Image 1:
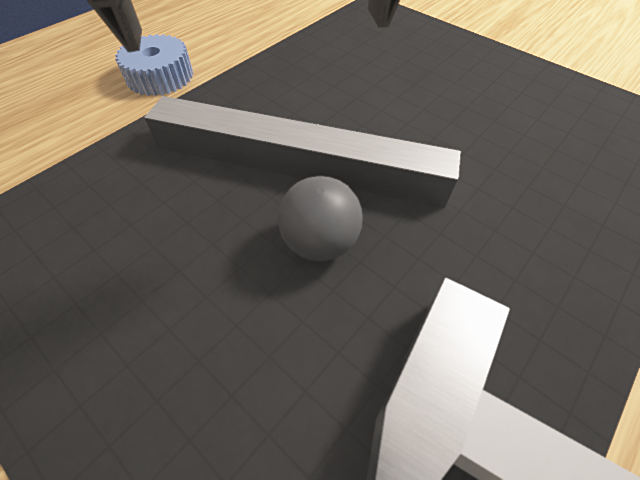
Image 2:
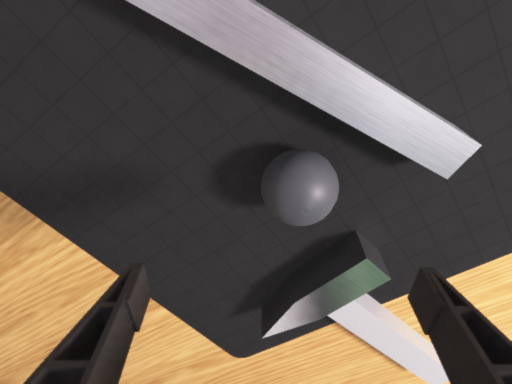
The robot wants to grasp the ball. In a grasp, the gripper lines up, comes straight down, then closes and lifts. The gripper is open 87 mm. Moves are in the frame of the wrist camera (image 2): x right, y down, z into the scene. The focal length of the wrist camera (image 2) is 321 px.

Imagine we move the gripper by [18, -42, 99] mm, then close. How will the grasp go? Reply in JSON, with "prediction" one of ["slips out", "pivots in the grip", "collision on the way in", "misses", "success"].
{"prediction": "success"}
